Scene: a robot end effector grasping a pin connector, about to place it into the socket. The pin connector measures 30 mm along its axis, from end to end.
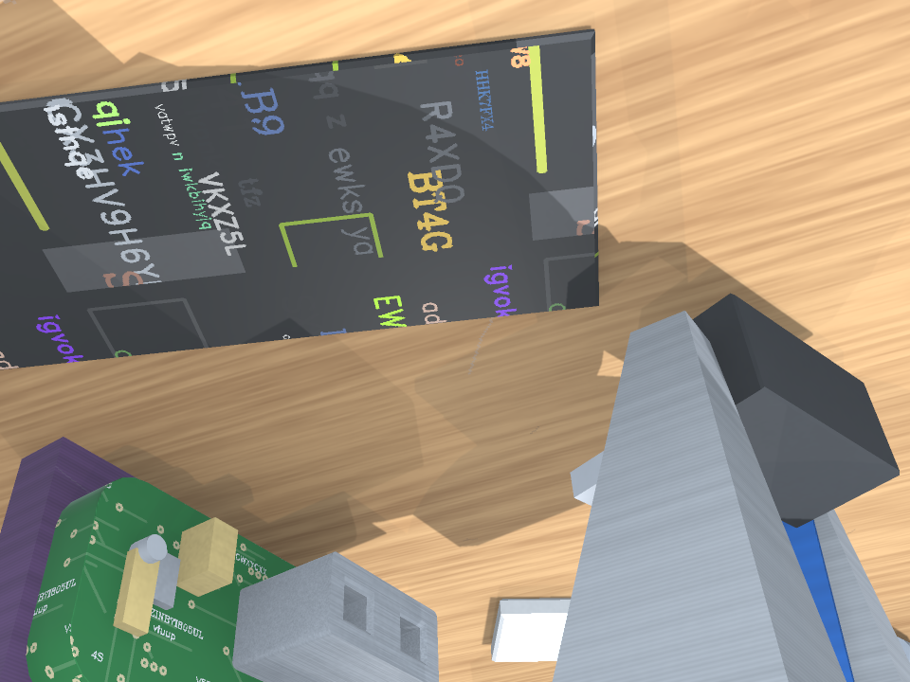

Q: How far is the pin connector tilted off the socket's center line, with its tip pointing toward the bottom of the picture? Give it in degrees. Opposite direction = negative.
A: +9
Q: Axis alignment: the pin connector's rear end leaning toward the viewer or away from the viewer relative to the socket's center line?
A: Toward
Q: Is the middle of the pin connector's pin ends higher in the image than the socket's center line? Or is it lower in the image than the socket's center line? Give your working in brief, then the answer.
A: Tip at [616, 505], socket at [387, 621]
Gap along the axis ≈ 35.5 mm
Pushed straight in, it lands at [387, 591]
Its miss has a component of 28.7 px toward the top of the picture
Scale that way ≈ 7.54 px/mm
Offset = 28.7 / 7.54 = 3.8 mm
=> Higher
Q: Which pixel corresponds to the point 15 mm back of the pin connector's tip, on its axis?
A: [712, 448]
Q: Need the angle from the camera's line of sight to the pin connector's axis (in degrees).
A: 59
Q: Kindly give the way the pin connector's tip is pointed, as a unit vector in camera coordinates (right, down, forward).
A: [-0.65, 0.53, 0.55]
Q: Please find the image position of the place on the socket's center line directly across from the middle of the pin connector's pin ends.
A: [621, 538]
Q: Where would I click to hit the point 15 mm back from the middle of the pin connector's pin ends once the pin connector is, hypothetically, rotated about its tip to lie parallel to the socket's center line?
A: [730, 463]
